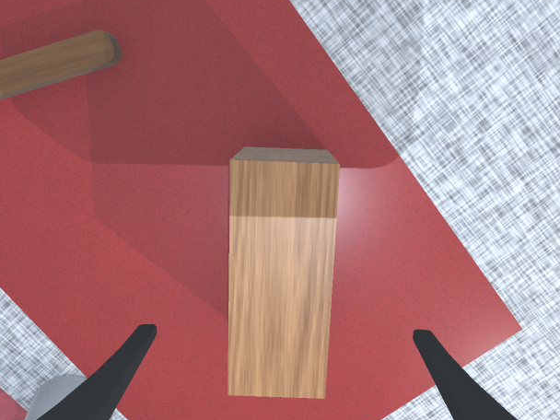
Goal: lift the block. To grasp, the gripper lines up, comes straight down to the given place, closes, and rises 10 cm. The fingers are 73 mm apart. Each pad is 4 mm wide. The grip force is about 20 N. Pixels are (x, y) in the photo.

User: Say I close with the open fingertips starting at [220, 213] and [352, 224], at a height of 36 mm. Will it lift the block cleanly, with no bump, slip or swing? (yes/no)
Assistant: yes
